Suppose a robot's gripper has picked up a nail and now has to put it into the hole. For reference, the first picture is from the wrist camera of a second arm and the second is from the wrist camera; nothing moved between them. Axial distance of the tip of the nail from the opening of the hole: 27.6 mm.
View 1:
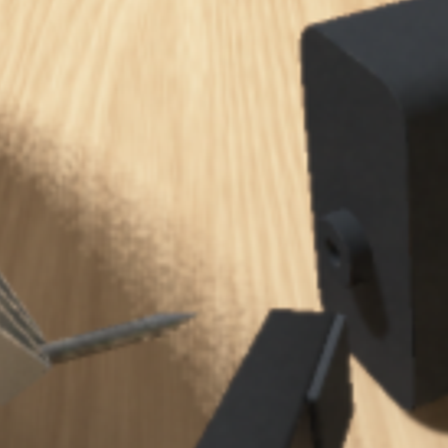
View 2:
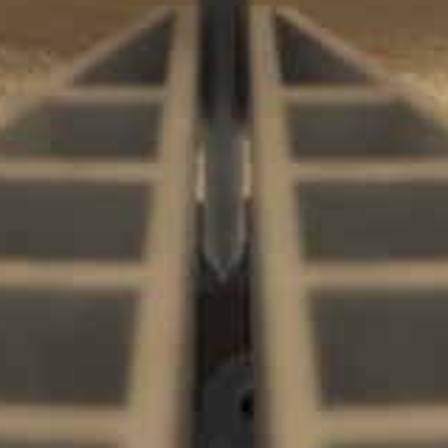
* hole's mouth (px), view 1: (332, 253)
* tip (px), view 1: (197, 314)
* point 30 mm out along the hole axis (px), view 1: (183, 306)
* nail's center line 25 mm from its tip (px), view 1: (62, 351)
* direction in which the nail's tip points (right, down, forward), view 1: [0.90, -0.23, 0.37]
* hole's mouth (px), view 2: (257, 400)
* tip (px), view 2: (223, 276)
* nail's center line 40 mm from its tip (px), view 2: (224, 25)
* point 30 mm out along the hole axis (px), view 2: (218, 291)
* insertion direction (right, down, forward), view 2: [0.15, 0.66, 0.74]
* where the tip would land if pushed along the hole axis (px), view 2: (258, 378)
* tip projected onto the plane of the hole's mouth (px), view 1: (333, 265)
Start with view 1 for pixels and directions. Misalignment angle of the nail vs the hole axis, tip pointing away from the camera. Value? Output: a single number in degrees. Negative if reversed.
-8
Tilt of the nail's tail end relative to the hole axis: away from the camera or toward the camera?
away
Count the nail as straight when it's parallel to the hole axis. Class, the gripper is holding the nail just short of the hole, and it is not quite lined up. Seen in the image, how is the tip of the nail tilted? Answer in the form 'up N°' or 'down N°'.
down 4°
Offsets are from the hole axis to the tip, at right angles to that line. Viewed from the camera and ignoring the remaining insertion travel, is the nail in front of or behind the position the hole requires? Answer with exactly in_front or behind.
behind
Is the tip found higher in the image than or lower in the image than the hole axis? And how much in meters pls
lower, 0.0021 m
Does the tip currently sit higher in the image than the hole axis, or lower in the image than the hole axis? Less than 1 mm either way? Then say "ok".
lower
